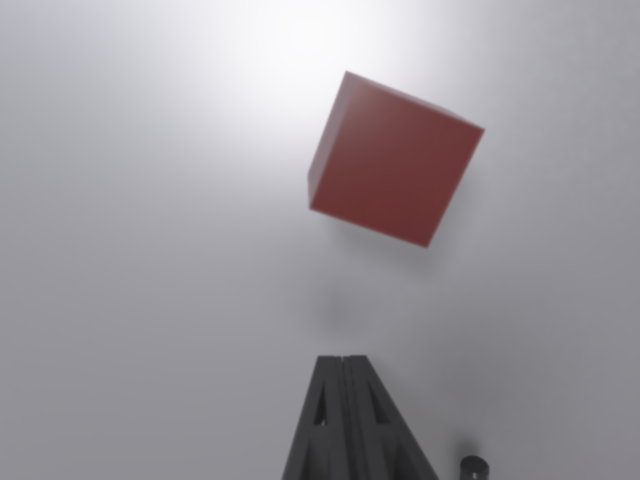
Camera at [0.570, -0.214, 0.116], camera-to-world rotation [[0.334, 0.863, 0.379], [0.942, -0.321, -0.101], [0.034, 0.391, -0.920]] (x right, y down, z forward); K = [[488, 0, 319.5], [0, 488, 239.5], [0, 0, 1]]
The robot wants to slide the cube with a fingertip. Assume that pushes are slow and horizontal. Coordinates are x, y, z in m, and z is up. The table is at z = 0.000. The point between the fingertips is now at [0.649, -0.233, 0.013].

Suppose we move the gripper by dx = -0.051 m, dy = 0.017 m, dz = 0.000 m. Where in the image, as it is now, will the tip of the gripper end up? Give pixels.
[339, 171]

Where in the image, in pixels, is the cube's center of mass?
[384, 154]

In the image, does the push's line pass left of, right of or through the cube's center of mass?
Left of it

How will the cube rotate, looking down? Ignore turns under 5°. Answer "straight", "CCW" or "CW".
CW

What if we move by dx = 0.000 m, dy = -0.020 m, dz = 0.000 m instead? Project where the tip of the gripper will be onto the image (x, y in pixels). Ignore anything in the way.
[268, 394]

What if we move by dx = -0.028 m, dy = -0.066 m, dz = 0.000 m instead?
[57, 363]
